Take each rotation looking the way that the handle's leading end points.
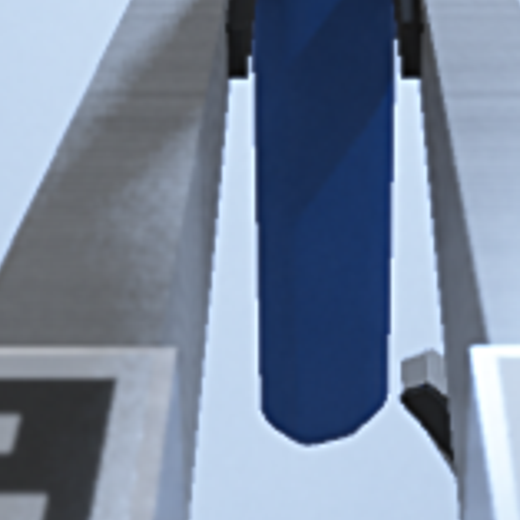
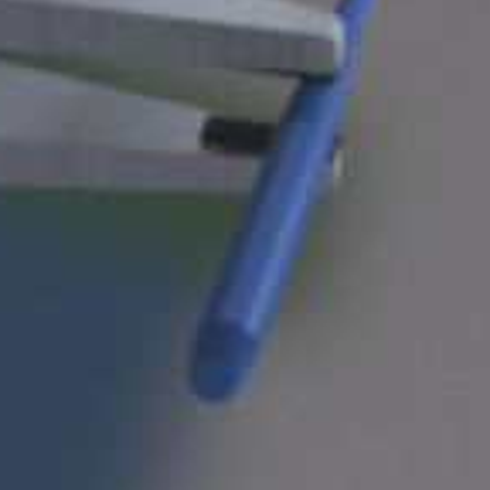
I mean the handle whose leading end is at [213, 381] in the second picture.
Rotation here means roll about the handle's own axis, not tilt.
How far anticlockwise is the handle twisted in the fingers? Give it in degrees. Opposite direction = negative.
17
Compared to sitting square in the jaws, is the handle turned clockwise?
no
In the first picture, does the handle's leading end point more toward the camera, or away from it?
away
